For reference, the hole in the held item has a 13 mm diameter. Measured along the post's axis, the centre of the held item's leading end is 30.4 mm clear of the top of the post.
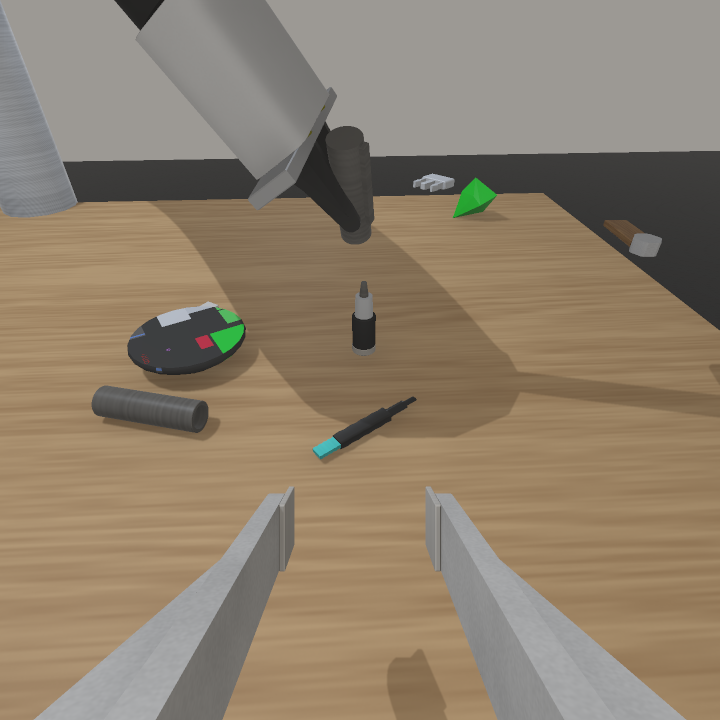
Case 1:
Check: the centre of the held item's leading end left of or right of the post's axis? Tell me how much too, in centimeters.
left, 0.44 cm

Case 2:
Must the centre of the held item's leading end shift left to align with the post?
no

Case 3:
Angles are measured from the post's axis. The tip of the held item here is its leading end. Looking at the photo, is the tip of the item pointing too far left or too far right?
It's pointing too far right.

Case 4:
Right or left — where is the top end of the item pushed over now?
It is pushed over to the left.

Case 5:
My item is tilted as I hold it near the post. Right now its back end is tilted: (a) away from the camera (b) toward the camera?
b

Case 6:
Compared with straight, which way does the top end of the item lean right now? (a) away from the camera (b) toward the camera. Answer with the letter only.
b
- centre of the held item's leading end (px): (356, 233)
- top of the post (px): (363, 282)
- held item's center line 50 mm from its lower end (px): (346, 153)
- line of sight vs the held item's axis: 45 degrees
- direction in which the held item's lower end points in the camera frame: [0.08, 0.48, 0.87]
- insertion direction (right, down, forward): [0.00, 0.80, 0.60]
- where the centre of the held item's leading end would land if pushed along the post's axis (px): (356, 283)
